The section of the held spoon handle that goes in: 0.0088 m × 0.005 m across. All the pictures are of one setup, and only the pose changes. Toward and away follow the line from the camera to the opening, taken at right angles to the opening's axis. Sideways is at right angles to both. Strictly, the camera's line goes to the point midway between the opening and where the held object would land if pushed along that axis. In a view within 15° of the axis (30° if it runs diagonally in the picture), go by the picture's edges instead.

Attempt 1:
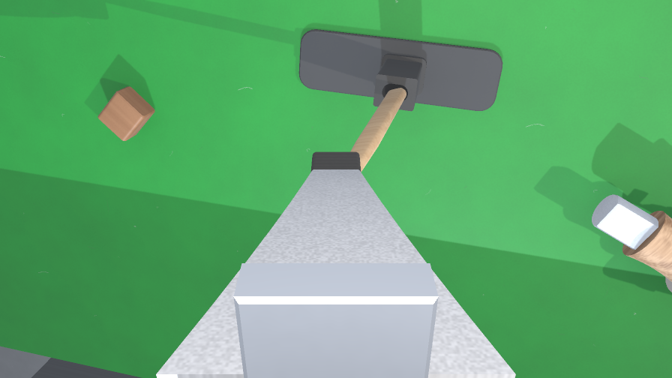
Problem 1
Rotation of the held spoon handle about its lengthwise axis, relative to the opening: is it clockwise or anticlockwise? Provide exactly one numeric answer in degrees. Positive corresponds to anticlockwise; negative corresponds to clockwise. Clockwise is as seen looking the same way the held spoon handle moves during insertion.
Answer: 20.0
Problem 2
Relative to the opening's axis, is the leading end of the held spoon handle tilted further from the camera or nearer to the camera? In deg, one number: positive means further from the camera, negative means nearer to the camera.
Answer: -6.5
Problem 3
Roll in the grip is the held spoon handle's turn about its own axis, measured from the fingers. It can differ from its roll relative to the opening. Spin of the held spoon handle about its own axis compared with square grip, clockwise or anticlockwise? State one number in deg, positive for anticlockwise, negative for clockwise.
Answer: 16.7
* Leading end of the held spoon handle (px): [398, 91]
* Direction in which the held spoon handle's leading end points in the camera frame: [0.29, -0.48, 0.83]
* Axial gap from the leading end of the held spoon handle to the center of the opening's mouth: 0.5 mm

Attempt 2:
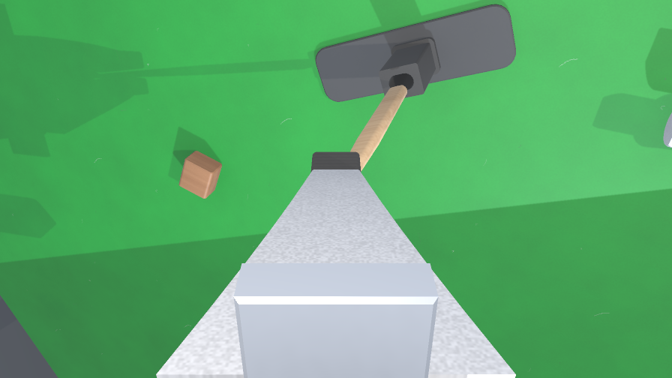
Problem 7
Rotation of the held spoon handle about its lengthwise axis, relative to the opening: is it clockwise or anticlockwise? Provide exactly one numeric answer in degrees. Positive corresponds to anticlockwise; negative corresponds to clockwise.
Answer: 0.0
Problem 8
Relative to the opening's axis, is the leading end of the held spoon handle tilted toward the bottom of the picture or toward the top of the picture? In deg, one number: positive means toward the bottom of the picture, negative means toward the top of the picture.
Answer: -0.6
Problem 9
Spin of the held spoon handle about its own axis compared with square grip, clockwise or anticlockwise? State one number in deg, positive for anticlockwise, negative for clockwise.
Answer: 17.9
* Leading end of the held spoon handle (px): [399, 88]
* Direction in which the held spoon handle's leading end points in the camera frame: [0.30, -0.49, 0.82]
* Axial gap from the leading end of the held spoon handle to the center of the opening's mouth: 6.7 mm

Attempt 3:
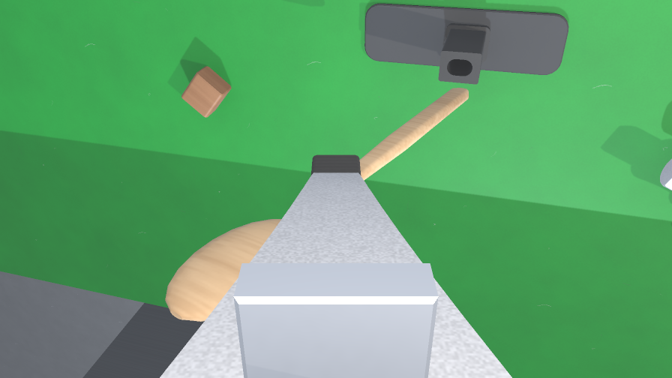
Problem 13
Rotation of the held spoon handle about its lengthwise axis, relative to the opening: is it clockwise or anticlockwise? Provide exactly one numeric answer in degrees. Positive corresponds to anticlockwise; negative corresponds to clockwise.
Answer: 3.5
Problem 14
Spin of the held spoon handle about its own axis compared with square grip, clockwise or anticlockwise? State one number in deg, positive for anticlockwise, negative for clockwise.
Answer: 2.7
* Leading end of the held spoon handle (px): [462, 91]
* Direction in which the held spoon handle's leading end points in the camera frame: [0.57, -0.44, 0.69]
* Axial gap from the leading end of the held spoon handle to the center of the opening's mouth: 28.1 mm

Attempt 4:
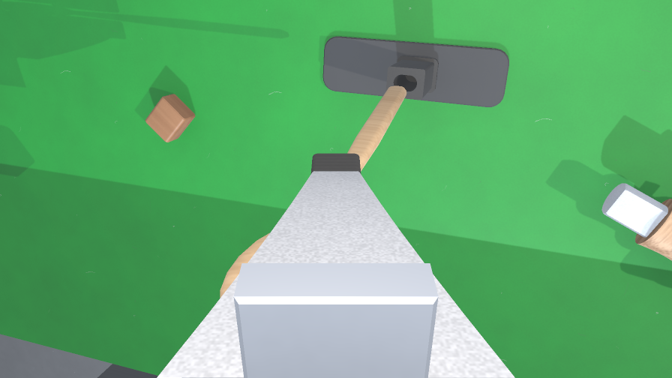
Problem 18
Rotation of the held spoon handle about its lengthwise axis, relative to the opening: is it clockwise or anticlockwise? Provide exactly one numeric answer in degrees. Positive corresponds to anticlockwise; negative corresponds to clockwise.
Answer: 0.0
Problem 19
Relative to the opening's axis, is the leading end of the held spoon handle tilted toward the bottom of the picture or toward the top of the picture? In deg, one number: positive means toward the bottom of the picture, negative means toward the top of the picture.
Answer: -10.6
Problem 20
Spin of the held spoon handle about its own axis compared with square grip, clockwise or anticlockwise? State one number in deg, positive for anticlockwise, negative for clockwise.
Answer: 0.0
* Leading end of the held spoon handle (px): [398, 89]
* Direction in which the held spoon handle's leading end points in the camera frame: [0.29, -0.48, 0.83]
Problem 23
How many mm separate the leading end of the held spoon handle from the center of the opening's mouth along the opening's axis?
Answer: Unclear from nearly end-on: probably 13 to 41 mm. A look from the side would help.

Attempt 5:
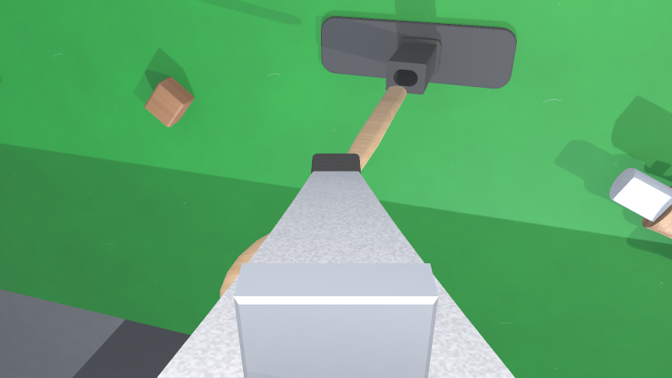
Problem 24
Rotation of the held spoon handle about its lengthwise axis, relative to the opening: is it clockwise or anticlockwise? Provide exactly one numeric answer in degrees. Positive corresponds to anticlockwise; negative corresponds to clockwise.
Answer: 0.0
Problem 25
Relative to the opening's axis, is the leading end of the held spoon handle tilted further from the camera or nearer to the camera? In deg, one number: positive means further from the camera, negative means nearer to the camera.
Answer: 0.0
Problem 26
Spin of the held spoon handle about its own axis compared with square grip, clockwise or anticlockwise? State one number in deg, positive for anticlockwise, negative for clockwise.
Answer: 0.0
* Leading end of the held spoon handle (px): [398, 89]
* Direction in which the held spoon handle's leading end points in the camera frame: [0.29, -0.48, 0.83]
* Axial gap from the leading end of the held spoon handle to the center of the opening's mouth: 16.5 mm

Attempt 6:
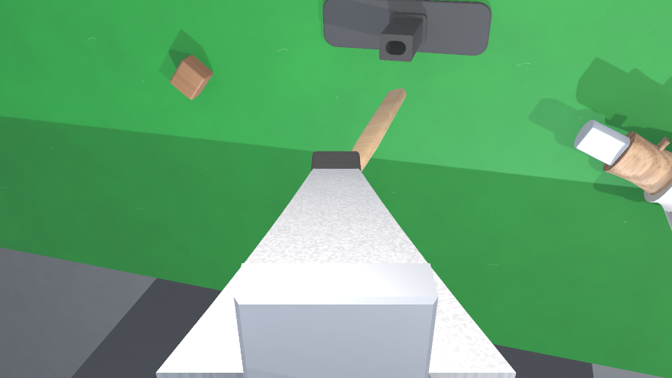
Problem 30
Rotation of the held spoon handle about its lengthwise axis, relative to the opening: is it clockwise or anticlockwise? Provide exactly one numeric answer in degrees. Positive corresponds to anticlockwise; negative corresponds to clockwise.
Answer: 19.4
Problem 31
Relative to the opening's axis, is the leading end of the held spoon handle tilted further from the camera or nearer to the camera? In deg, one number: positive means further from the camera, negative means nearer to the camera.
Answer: 2.2
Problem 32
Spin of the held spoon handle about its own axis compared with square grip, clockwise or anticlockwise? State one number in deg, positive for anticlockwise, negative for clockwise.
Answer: 20.4
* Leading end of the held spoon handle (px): [398, 91]
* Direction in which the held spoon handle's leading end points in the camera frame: [0.29, -0.48, 0.83]
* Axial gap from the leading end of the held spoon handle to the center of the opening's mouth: 65.9 mm

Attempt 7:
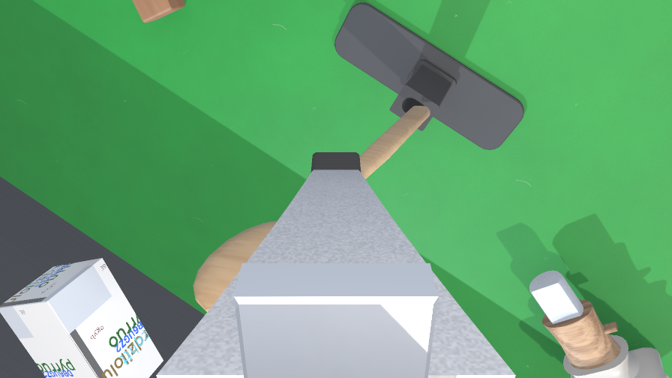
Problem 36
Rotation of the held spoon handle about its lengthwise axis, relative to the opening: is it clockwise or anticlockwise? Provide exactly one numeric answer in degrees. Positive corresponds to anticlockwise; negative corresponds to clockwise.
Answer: 27.1
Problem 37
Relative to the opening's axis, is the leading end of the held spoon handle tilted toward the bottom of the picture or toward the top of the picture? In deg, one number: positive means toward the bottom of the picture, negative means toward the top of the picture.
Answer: 2.6
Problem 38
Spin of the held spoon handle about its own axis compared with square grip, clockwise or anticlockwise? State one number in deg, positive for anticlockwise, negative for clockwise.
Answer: 0.3
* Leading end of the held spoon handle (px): [423, 109]
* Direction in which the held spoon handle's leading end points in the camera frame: [0.41, -0.39, 0.82]
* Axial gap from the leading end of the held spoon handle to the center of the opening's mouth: 3.1 mm
